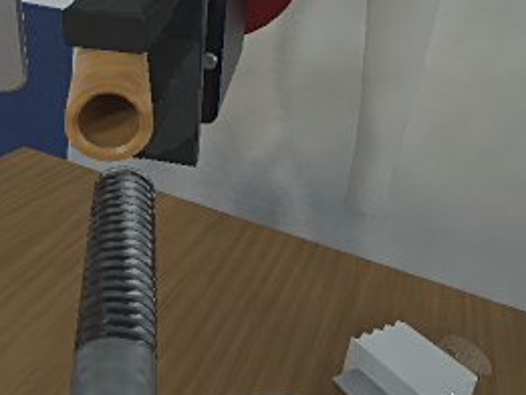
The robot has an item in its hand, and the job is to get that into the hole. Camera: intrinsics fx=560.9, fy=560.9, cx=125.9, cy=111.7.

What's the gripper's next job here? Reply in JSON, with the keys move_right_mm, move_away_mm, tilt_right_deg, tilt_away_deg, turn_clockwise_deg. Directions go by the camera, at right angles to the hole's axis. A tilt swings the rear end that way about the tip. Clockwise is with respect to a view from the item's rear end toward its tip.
{"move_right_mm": -2.7, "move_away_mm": -4.7, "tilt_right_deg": 2, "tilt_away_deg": -7, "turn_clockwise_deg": 0}
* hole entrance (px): x=108, y=124
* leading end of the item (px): x=124, y=188
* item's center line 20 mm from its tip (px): x=118, y=293
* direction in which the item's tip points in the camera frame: [0.03, -0.57, 0.82]
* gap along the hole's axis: 12 mm
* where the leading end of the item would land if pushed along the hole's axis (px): x=123, y=147
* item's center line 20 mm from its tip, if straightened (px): x=124, y=280
